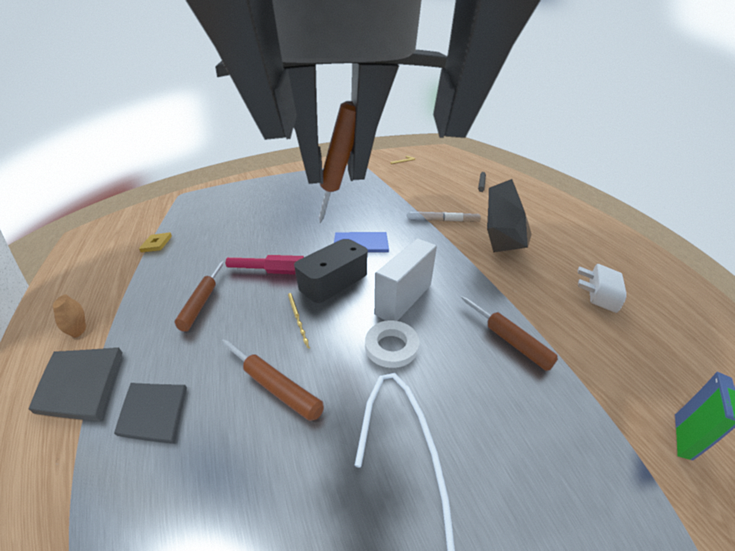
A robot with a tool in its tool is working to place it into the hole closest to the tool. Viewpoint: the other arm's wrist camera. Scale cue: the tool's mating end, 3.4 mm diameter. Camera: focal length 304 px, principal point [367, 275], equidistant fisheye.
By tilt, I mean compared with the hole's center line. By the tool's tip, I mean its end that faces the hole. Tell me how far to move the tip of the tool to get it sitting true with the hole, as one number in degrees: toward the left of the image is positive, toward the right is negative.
-14°

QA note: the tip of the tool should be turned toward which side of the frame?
Right

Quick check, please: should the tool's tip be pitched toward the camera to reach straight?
Yes

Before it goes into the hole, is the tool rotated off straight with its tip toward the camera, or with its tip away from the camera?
It's rotated with its tip away from the camera.
